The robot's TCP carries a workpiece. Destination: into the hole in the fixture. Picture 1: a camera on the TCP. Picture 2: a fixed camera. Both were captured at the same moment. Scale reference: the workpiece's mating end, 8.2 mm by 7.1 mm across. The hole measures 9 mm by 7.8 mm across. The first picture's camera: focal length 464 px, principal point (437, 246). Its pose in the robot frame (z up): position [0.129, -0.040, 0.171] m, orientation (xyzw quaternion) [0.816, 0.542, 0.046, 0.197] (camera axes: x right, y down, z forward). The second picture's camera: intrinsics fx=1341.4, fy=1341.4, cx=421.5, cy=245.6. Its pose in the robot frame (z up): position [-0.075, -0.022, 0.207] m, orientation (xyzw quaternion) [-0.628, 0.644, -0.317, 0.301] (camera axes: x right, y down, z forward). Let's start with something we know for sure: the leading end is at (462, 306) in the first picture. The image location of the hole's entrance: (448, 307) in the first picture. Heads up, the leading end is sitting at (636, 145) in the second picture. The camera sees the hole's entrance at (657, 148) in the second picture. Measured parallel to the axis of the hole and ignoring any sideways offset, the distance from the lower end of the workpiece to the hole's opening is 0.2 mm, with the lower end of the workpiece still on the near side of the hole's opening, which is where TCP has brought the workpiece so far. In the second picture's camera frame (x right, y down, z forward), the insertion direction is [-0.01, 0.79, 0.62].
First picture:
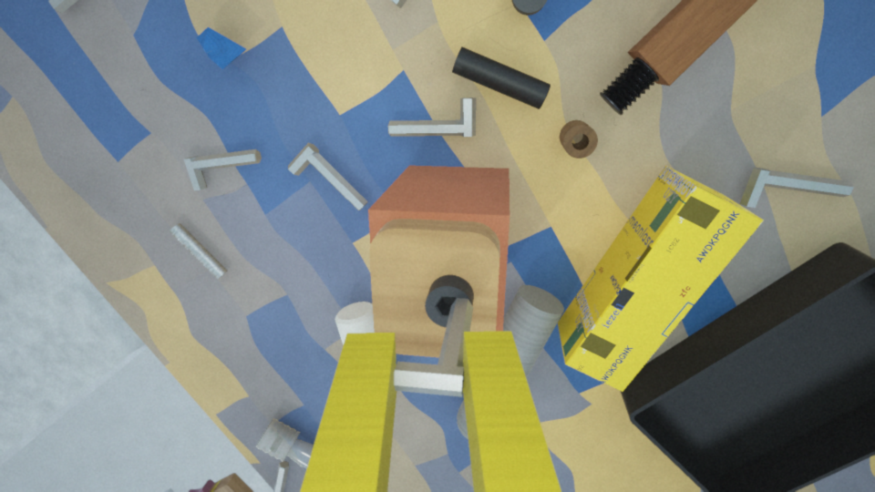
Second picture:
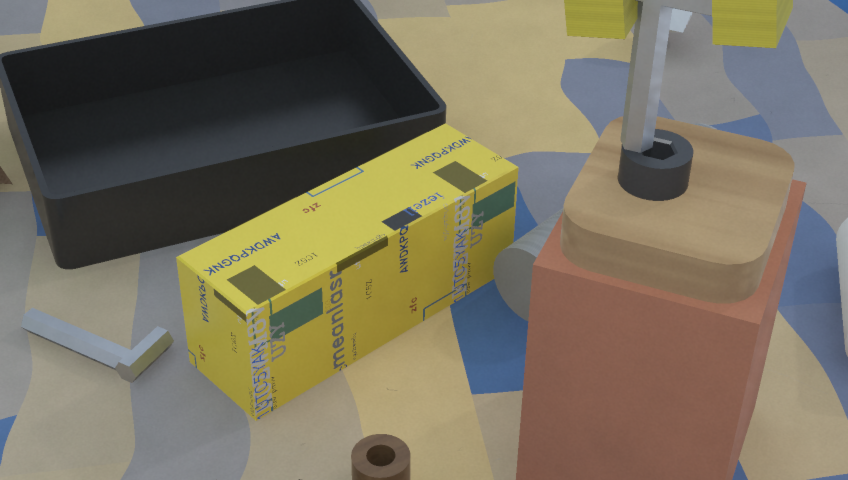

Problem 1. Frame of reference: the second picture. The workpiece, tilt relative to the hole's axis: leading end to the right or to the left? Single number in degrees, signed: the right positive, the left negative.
-0.1
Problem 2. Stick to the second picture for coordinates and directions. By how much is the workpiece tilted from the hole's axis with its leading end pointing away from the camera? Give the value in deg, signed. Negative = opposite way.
0.0
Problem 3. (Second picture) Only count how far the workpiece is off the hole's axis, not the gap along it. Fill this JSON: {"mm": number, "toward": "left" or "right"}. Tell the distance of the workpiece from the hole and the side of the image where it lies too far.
{"mm": 5.3, "toward": "left"}
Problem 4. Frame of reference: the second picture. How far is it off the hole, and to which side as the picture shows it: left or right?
5.3 mm to the left
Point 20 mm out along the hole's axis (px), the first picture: (441, 337)
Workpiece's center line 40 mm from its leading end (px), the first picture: (449, 374)
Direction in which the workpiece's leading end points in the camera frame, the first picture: [0.14, -0.37, 0.92]
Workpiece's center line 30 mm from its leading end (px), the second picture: (650, 38)
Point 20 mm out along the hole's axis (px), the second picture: (667, 78)
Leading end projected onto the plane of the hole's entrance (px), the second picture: (636, 145)
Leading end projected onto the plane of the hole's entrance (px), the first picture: (462, 306)
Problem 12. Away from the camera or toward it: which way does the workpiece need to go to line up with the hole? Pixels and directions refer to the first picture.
away
